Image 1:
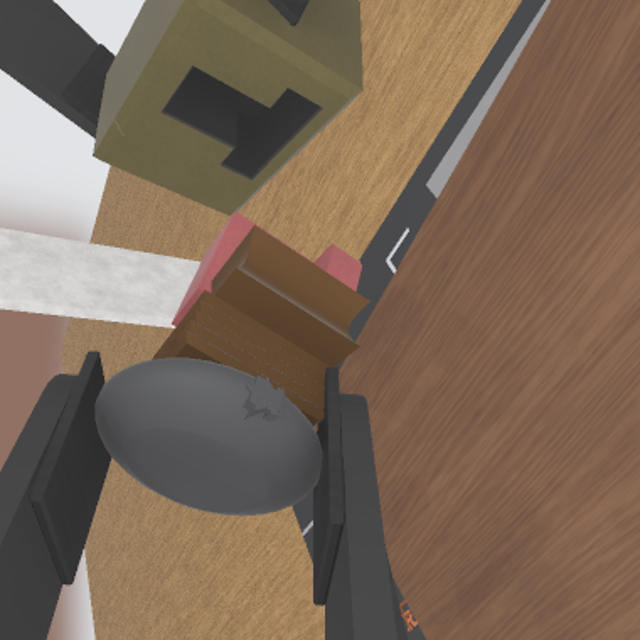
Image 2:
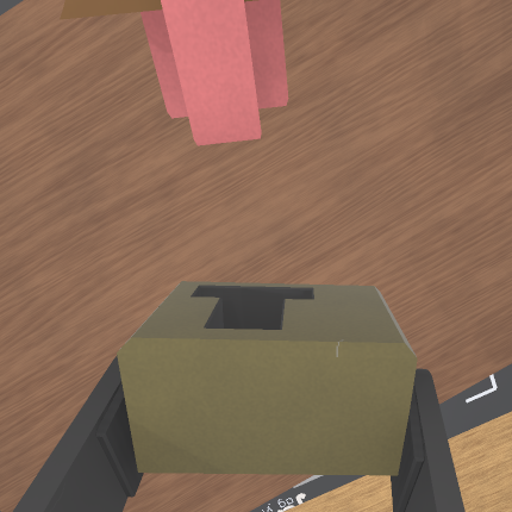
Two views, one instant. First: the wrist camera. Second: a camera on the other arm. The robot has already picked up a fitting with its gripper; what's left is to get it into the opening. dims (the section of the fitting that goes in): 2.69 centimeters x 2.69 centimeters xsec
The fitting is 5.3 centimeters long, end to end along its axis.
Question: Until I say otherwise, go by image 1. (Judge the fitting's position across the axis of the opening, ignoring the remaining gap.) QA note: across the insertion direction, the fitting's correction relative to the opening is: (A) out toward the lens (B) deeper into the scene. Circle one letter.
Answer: A

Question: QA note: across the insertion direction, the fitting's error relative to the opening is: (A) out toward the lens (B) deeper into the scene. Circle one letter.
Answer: B

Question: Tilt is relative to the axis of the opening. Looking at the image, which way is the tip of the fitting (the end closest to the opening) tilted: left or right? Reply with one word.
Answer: right

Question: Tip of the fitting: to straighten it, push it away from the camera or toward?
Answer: Toward

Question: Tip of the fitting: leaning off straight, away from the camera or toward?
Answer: Away

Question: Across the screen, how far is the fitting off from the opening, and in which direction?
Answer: 10.8 mm to the right

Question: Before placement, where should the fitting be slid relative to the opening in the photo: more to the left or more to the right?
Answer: It should be slid more to the left.

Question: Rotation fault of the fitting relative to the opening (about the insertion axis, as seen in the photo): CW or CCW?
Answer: CCW
